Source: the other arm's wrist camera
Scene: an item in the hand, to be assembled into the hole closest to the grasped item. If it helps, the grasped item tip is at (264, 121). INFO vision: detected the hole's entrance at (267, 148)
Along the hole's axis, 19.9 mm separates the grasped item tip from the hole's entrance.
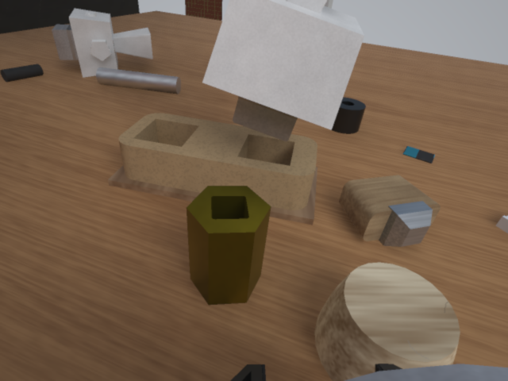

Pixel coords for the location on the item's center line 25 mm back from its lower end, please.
(280, 73)
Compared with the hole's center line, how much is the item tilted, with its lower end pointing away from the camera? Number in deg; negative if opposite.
1
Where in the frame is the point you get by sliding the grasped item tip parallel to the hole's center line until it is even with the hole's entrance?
(260, 154)
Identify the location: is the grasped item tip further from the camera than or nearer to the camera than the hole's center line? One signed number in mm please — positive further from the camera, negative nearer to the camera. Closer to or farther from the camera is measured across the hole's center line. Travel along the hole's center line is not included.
-7.9
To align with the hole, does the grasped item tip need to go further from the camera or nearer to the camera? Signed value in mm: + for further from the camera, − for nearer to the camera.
7.9
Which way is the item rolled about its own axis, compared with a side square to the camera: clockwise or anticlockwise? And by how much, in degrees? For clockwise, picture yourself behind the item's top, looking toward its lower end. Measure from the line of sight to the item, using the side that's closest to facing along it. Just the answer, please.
2° clockwise
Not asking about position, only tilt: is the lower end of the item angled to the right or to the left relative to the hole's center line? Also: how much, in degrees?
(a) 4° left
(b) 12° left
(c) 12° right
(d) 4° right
b
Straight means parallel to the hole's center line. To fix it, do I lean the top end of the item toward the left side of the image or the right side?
Left side
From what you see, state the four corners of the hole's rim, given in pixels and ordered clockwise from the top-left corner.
(248, 134), (294, 141), (290, 165), (237, 156)
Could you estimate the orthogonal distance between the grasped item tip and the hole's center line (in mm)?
8.6
